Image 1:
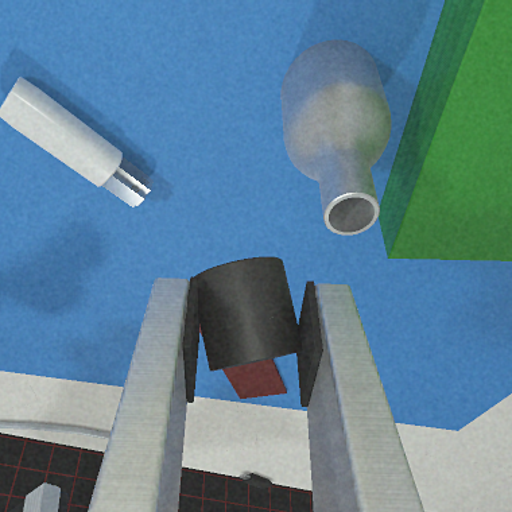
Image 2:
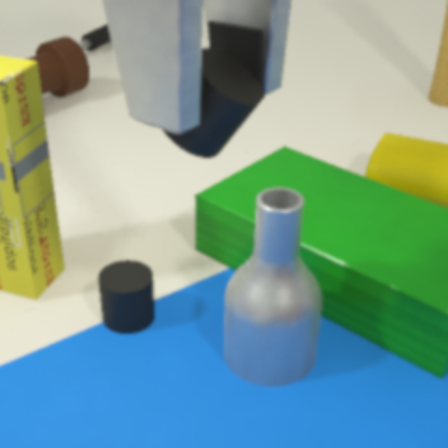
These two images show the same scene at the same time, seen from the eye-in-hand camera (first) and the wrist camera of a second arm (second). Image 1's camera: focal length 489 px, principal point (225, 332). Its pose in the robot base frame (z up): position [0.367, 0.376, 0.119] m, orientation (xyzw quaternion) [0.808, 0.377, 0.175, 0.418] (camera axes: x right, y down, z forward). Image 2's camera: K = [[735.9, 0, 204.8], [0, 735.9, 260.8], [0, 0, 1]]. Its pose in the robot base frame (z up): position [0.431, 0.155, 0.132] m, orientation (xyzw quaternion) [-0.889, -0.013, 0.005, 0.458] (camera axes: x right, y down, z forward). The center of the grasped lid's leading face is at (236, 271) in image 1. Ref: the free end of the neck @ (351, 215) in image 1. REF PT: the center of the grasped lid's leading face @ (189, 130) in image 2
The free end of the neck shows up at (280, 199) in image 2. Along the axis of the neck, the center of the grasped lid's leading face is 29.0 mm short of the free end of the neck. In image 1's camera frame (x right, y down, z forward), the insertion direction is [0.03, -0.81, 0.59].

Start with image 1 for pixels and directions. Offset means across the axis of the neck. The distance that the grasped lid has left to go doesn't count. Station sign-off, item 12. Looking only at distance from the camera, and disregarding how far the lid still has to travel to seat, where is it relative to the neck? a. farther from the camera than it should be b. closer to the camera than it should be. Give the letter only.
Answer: b
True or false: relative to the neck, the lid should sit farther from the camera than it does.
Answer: True
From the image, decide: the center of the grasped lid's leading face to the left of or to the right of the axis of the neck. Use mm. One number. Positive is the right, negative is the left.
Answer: -27
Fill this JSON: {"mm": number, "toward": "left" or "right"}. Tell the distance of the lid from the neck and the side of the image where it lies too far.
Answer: {"mm": 27, "toward": "left"}
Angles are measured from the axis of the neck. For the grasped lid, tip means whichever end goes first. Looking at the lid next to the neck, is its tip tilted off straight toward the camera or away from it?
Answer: Its tip is tilted off toward the camera.
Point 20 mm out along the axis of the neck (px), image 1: (361, 273)
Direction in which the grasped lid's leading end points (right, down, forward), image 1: [-0.21, -0.97, 0.09]
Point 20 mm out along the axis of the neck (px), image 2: (284, 137)
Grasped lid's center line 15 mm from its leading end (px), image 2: (221, 88)
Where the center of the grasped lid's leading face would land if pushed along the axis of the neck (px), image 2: (190, 226)
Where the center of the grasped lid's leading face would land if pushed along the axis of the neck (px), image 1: (238, 182)
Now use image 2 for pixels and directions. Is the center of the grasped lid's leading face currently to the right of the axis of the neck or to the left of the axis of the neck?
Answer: Left
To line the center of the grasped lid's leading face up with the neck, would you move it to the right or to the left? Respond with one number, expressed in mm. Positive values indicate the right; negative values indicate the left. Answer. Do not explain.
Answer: +26
